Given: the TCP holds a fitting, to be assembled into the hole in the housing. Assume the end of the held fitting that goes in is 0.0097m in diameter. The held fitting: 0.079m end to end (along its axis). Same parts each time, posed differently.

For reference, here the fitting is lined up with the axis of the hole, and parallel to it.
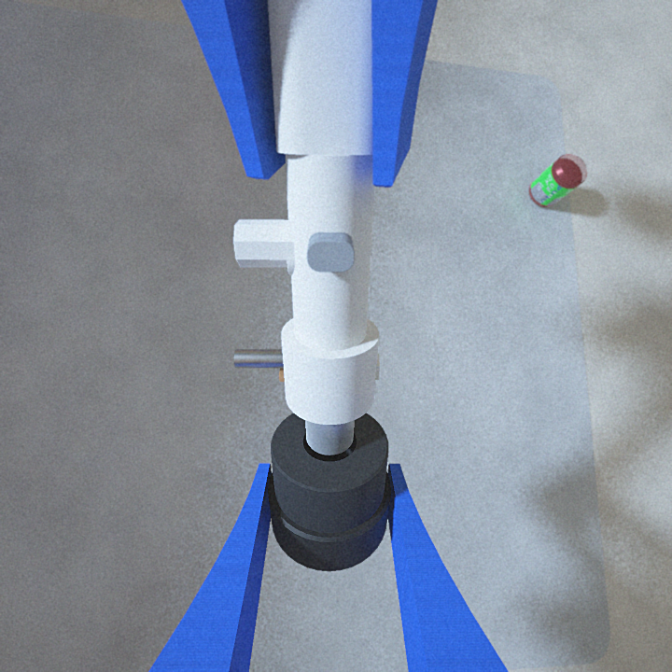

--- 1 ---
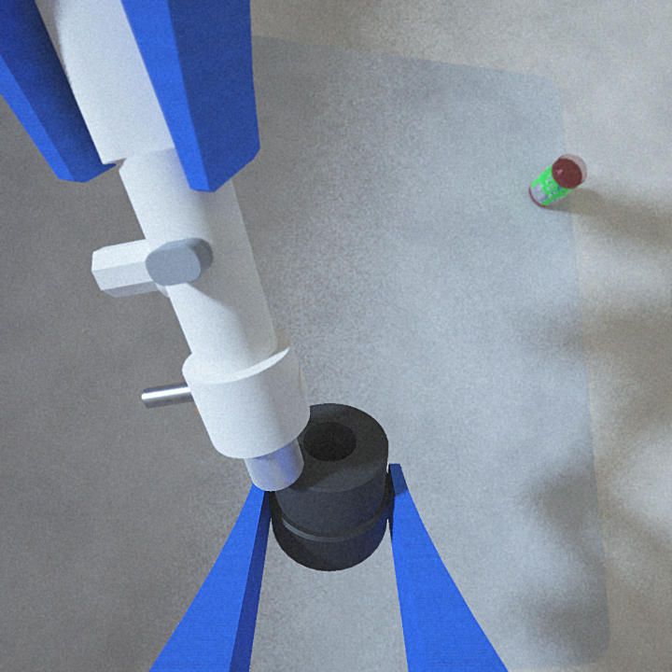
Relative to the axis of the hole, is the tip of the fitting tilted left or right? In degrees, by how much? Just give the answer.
Right, 10.5°

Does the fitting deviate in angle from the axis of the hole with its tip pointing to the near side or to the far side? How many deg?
Near side, 4.5°
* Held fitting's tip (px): (278, 470)
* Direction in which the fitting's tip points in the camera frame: [0.18, 0.88, 0.45]

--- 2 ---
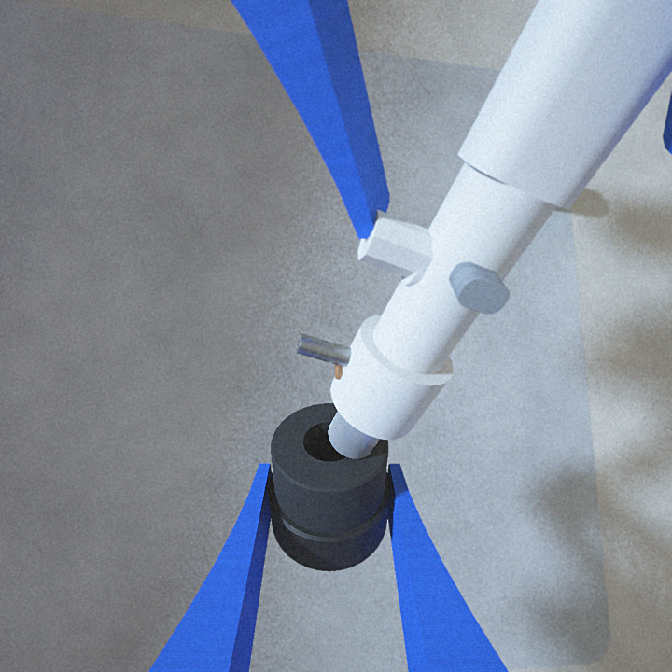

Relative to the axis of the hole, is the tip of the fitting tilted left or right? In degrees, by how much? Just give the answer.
Left, 20.3°

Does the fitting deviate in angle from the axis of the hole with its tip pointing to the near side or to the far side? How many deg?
Far side, 5.8°
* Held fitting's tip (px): (349, 438)
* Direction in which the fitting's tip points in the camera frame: [-0.36, 0.75, 0.56]

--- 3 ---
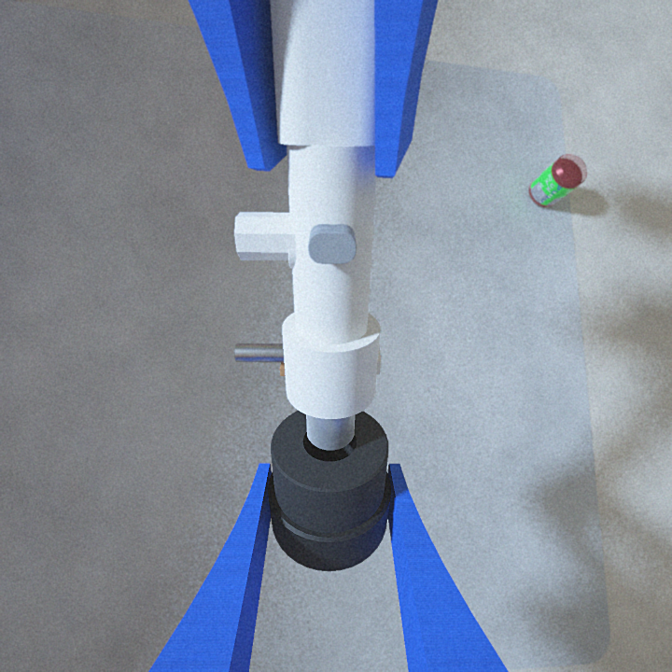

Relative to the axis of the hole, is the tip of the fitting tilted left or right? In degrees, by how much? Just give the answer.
Left, 0.1°

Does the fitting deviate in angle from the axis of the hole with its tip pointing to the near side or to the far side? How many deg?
0.0°
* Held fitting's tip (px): (330, 433)
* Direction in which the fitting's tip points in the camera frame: [-0.01, 0.86, 0.51]

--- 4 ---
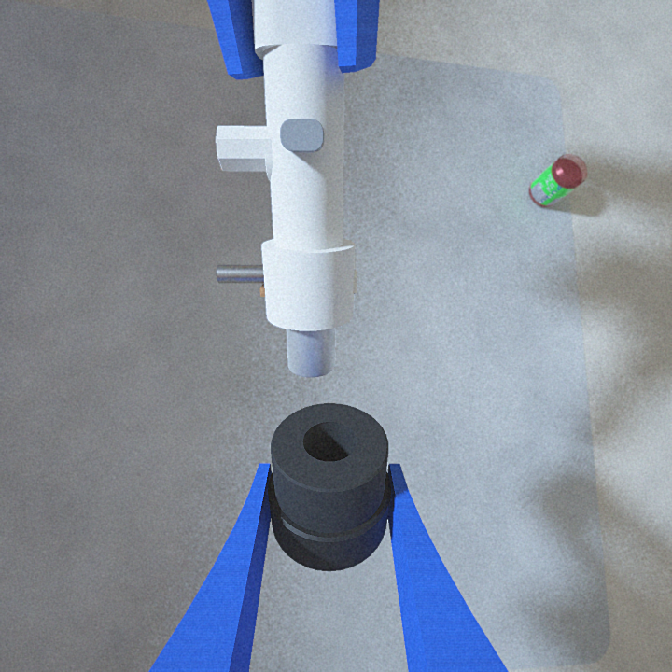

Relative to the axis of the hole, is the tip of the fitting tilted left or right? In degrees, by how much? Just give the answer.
Right, 0.1°

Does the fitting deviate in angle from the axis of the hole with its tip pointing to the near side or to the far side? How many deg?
Near side, 6.7°
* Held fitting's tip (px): (311, 366)
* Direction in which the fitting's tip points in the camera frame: [0.00, 0.91, 0.40]

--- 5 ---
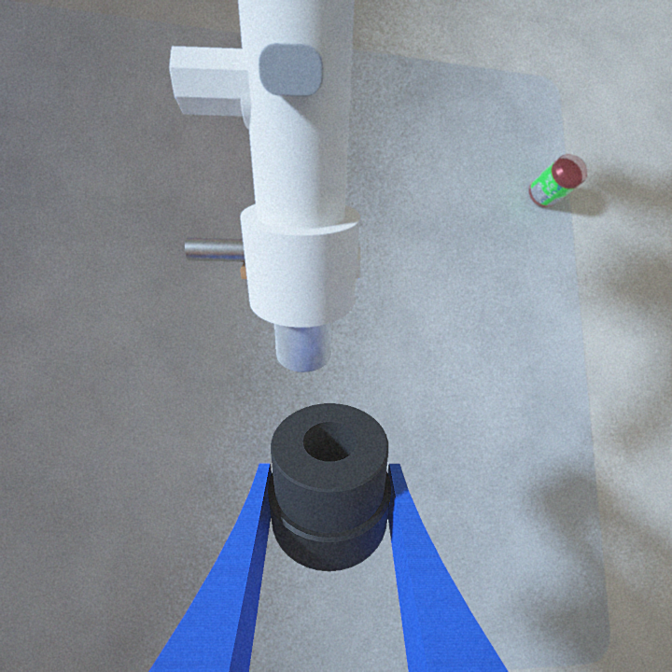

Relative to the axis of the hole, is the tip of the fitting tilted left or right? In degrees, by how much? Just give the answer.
Left, 0.9°

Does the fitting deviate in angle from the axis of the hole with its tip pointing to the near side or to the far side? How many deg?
Far side, 4.1°
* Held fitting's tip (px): (304, 355)
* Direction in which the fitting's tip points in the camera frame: [-0.03, 0.82, 0.57]

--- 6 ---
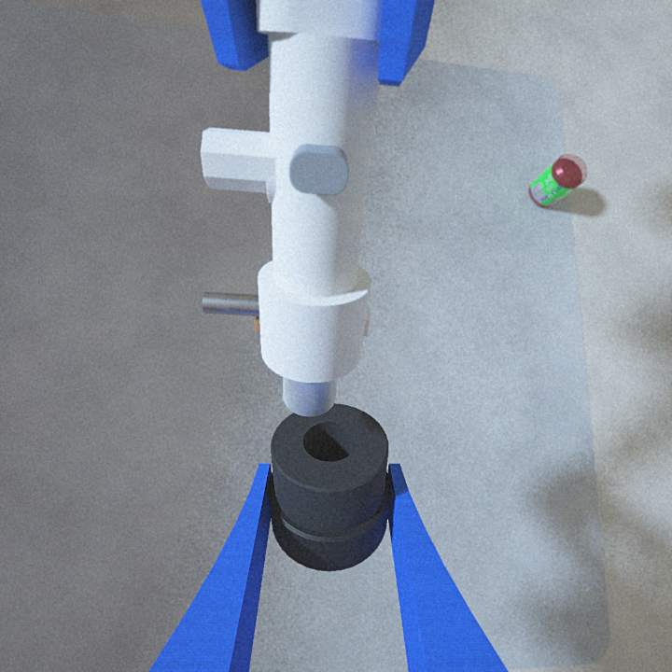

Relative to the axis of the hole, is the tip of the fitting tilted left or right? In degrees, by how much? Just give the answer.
Left, 3.4°

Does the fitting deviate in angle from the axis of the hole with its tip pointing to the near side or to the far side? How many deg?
Far side, 5.0°
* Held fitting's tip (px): (309, 398)
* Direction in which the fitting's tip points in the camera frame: [-0.07, 0.81, 0.58]
